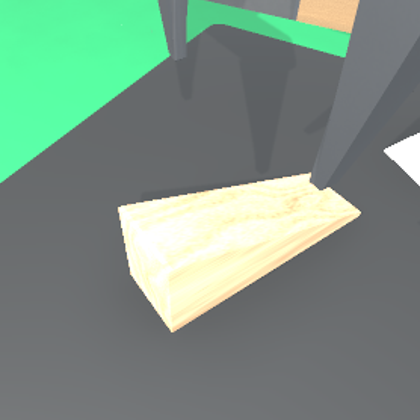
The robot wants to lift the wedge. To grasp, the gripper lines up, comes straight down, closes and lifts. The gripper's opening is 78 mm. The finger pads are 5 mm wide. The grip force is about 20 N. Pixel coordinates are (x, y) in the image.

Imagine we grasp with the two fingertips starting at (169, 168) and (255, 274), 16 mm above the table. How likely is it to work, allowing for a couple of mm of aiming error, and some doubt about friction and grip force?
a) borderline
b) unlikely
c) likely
c
